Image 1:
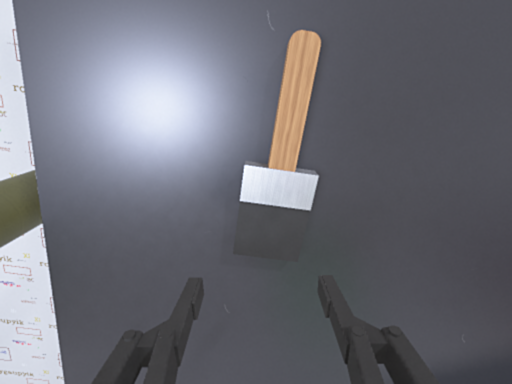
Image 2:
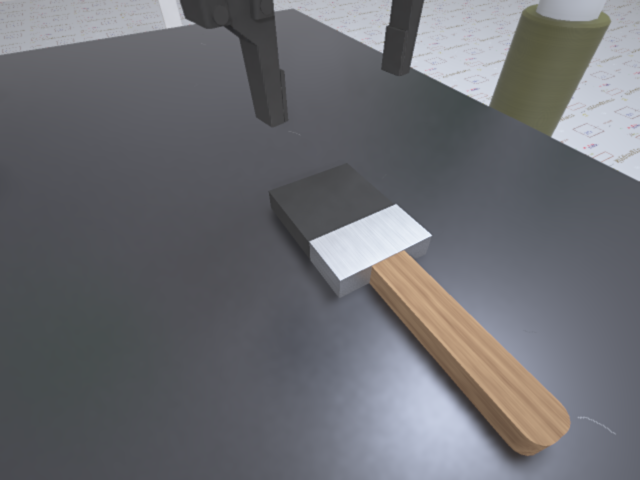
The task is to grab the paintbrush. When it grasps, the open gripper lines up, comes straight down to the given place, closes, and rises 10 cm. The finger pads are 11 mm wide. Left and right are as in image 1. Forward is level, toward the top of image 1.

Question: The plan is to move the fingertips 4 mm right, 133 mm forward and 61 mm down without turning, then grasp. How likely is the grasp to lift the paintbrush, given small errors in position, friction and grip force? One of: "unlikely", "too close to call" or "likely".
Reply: too close to call
